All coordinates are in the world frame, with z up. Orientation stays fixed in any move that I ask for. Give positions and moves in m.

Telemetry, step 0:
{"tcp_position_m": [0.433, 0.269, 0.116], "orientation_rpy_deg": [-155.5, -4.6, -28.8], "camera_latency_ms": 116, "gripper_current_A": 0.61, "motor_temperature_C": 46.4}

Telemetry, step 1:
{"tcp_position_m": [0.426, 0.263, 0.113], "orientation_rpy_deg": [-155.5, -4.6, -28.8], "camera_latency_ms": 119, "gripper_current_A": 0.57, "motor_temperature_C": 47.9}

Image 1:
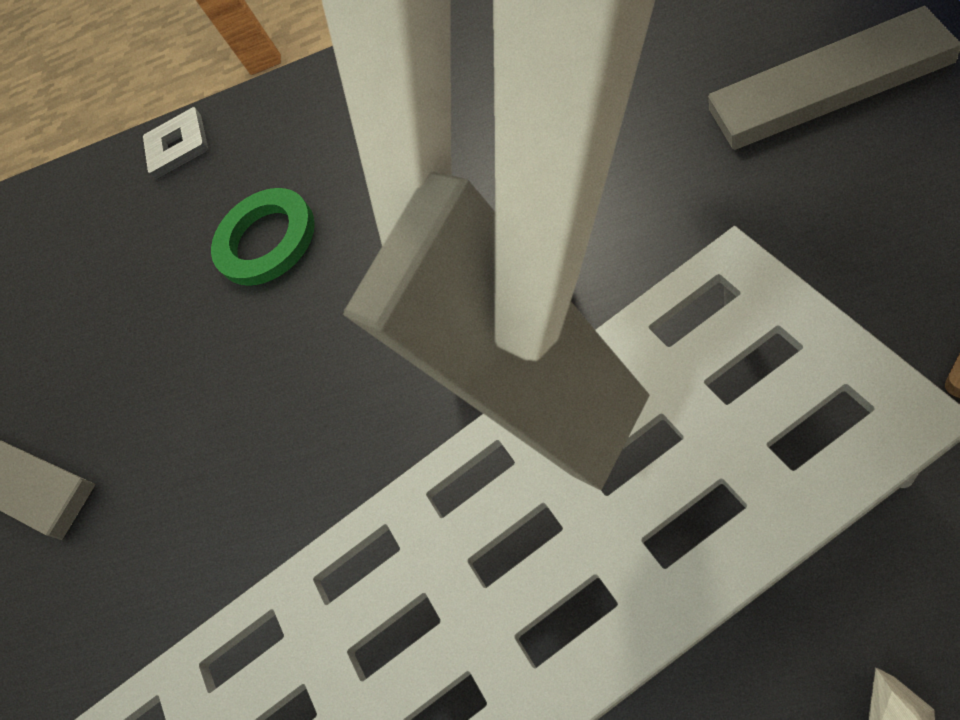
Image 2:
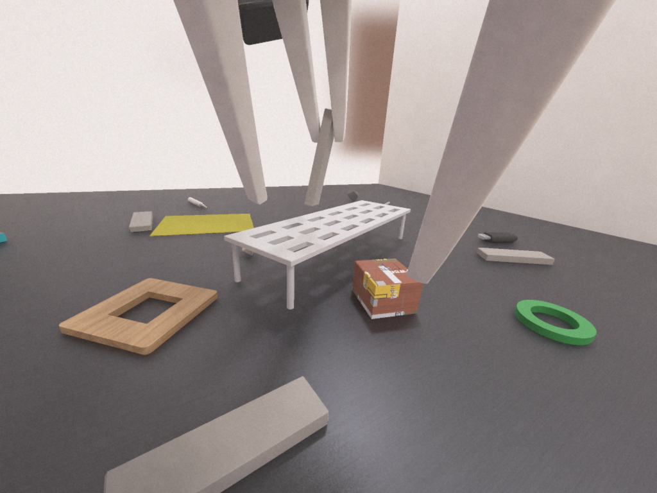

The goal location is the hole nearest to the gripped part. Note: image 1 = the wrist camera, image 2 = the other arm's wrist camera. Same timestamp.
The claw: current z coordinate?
0.113

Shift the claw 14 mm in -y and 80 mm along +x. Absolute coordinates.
[0.506, 0.249, 0.113]

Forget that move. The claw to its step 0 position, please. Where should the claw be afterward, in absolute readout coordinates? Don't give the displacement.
[0.433, 0.269, 0.116]
